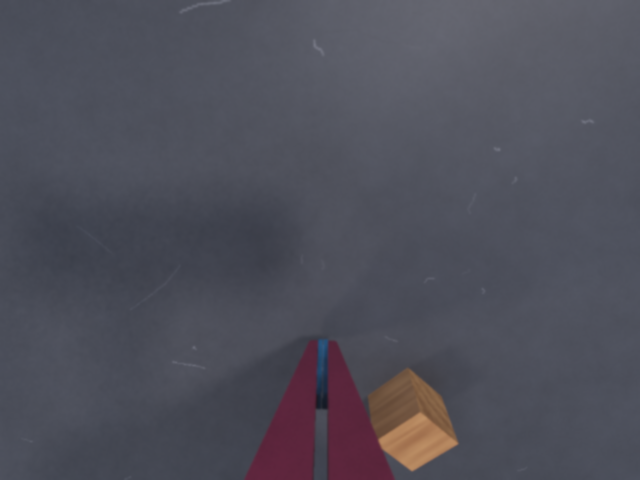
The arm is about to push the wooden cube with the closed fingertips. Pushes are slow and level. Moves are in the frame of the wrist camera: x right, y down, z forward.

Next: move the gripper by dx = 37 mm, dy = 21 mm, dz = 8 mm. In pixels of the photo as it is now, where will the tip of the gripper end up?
(419, 394)

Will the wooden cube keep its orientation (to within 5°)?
No.
